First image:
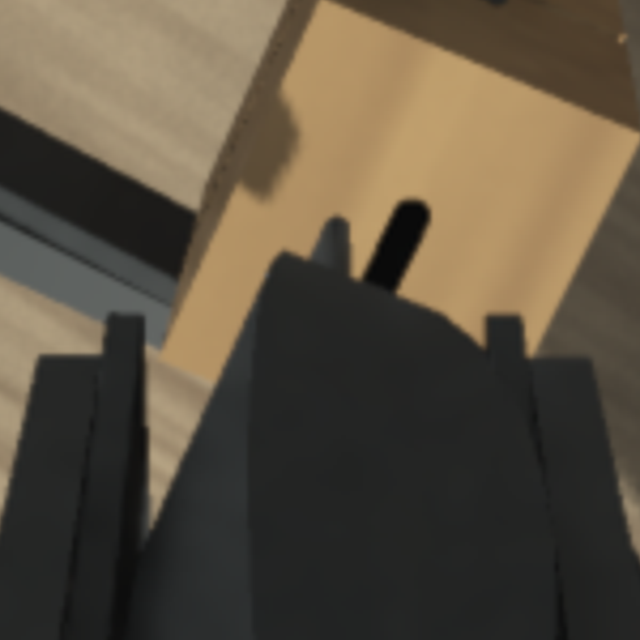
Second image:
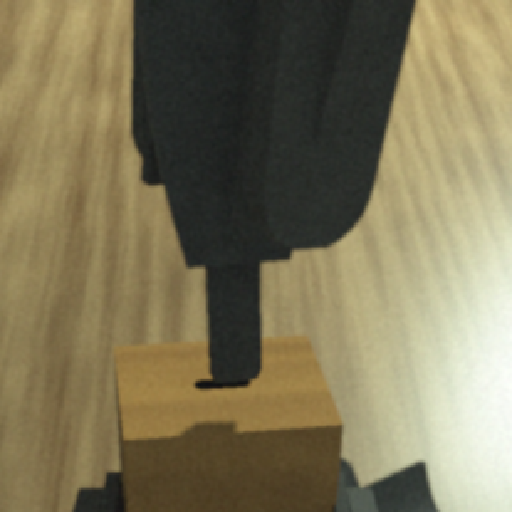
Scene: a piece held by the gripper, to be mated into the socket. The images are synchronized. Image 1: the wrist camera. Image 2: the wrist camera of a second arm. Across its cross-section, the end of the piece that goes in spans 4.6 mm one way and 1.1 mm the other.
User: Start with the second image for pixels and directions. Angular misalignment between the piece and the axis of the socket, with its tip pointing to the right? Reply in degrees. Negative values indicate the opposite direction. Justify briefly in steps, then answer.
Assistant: Tip at (235, 378)
20 mm back along its center line: (230, 154)
If it were straight, that would be at (240, 157)
The difference has a component of 10.4 px to the left
At about 13.03 px/mm, that's 10.4 / 13.03 = 0.8 mm
Its rear end leans asin(0.8 / 20) = 2° that way, so its tip points to the right
Answer: 2

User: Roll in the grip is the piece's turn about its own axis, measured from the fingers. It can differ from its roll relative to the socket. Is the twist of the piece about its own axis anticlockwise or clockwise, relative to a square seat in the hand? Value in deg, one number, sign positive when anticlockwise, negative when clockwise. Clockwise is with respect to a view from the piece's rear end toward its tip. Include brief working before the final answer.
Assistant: Across its tip, its midline runs from (214, 380) to (257, 376)
Square in the fingers, that would run from (217, 384) to (254, 372)
So it's rolled about 23° clockwise
Answer: -23

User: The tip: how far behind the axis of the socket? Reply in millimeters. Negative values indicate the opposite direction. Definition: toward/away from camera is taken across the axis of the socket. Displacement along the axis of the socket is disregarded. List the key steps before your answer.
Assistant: The second image: tip at (235, 378), socket at (222, 383)
The first image: tip at (321, 256), socket at (395, 249)
Let g be the gap along the axis, d the offset away from the second image's camera, and s the offset to the right in the second image
s ≈ 1.2 mm
In the second image it looks 0.4 mm out along the axis: 0.84 g + 0.54 d = 0.4
In the first image it looks -3.2 mm across the axis (right is positive): 0.88 d - 0.48 s = -3.2
Solving: g = 2.4 mm, d = -3.0 mm
Answer: -3.0

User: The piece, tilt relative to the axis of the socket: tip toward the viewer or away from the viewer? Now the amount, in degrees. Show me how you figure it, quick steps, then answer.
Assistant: If it were straight, the piece would be seen about 58° from end-on
It's seen about 60° from end-on
Its rear end leans 60 - 58 = 2° away from the viewer, so its tip points toward the viewer
Answer: Toward, 2°

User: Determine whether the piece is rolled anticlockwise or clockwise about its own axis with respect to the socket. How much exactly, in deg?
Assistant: 0°

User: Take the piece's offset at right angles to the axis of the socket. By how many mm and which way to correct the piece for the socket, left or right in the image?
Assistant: 1.2 mm left

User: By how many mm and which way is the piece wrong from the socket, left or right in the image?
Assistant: 1.2 mm right
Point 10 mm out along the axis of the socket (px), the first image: (389, 340)
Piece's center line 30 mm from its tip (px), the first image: (322, 585)
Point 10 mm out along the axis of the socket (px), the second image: (224, 285)
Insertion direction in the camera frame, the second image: [-0.01, 0.83, 0.55]
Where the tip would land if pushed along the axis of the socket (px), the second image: (235, 402)
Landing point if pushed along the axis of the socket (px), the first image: (324, 235)
